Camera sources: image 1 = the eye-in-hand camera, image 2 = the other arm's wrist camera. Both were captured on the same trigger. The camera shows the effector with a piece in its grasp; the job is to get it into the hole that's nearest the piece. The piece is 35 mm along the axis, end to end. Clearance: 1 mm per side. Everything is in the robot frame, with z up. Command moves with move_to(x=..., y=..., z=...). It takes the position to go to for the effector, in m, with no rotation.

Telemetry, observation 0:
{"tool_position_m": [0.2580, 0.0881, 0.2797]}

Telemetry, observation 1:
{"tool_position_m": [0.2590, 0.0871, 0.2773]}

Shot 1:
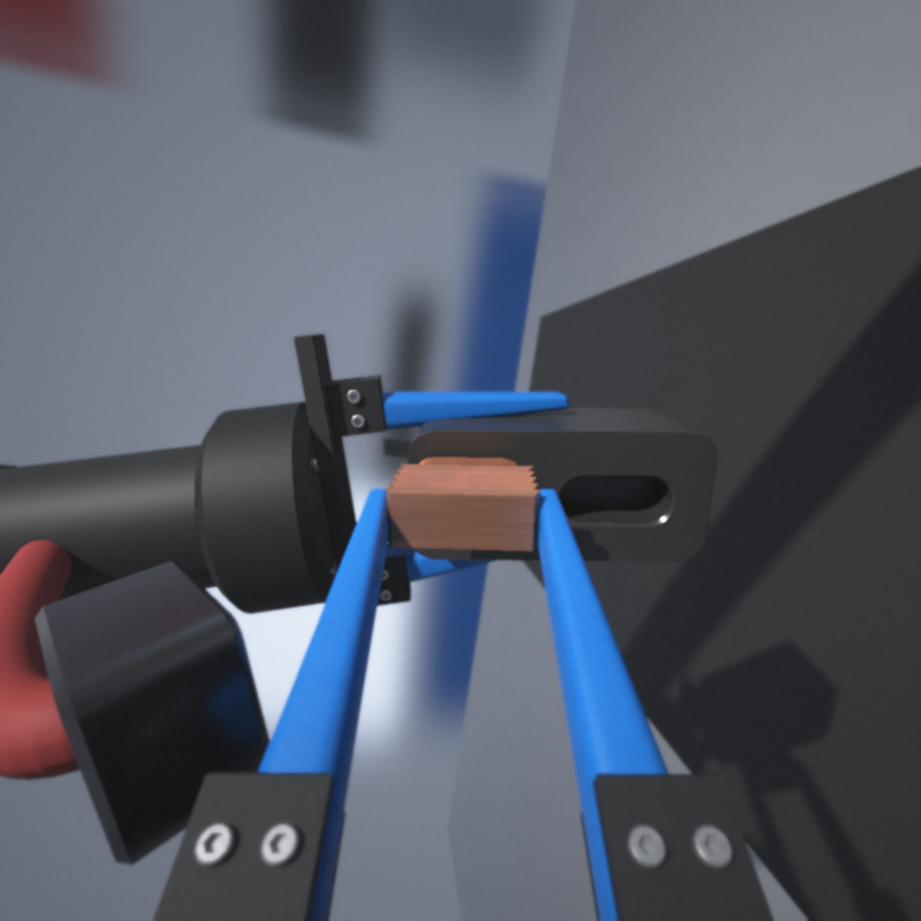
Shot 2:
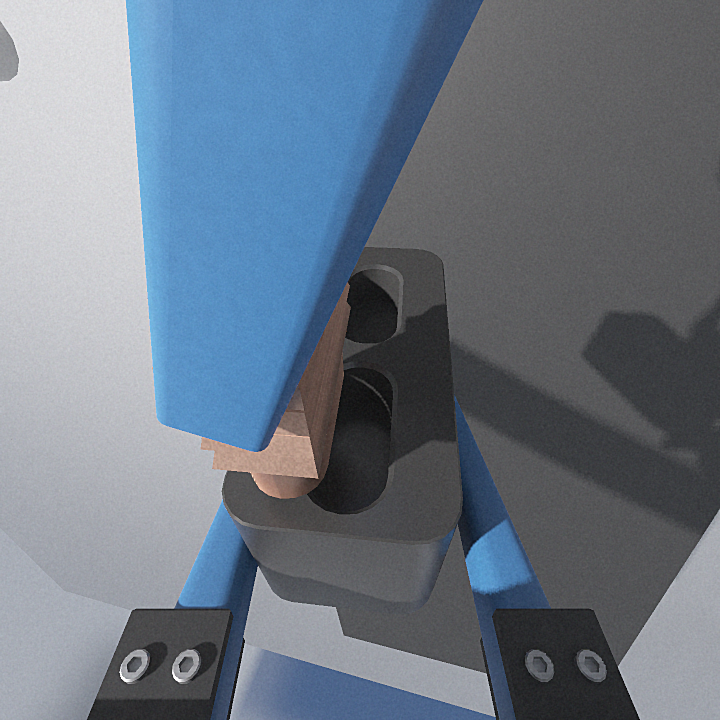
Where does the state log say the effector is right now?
[0.2590, 0.0871, 0.2773]

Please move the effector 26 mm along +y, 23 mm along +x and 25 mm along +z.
move_to(x=0.2820, y=0.1131, z=0.3023)
